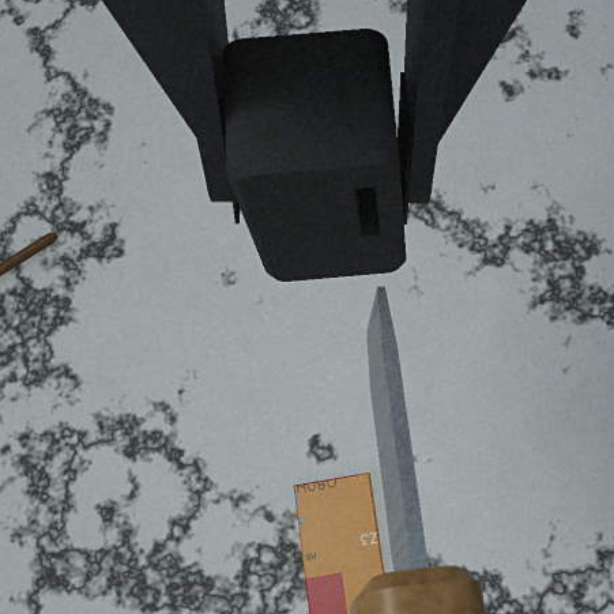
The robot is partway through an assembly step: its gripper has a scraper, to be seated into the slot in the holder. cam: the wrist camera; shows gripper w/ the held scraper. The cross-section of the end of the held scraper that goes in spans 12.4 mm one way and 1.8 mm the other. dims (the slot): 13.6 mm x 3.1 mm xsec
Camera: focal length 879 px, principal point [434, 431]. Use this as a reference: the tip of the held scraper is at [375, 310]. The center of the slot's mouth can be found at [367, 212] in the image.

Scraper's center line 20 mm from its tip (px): [395, 460]
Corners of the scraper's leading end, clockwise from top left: [377, 286], [384, 286], [373, 331], [366, 331]
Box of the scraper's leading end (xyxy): [366, 286, 384, 331]
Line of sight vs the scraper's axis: 63°
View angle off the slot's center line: 59°
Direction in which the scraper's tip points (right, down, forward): [-0.14, -0.94, 0.32]
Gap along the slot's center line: 23.3 mm
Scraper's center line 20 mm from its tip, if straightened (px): [387, 462]
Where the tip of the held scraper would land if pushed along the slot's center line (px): [362, 150]
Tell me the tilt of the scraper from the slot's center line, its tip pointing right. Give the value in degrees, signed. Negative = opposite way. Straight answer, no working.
-3
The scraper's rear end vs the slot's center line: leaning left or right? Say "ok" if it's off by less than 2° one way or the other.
Right
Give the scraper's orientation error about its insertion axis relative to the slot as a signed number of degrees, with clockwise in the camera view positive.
11°
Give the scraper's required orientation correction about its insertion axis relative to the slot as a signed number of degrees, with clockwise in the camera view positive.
-11°
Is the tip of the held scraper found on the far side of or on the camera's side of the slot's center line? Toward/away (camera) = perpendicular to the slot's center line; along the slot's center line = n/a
Camera's side
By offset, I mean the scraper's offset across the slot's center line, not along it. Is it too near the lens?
Yes
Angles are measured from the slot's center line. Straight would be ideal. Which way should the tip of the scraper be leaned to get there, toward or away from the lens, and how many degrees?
Toward the lens, 2°
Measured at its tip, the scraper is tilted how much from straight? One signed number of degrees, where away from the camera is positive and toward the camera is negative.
+2°
